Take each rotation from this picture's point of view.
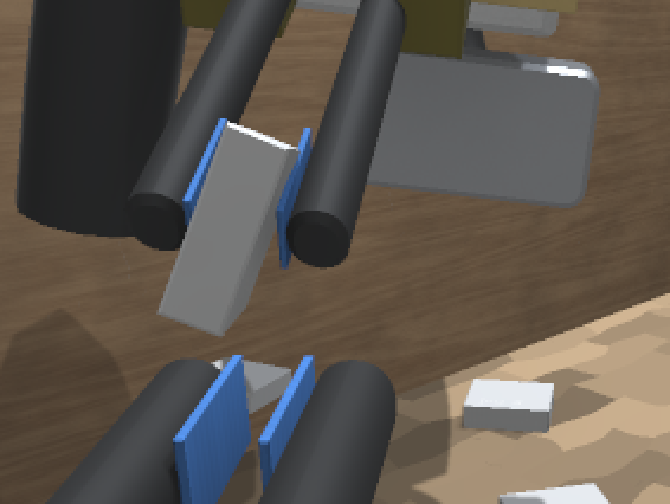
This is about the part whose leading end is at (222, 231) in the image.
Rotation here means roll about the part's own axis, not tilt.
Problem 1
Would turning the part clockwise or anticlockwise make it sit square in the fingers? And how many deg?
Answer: anticlockwise, 16°
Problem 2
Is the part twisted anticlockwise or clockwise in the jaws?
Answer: clockwise
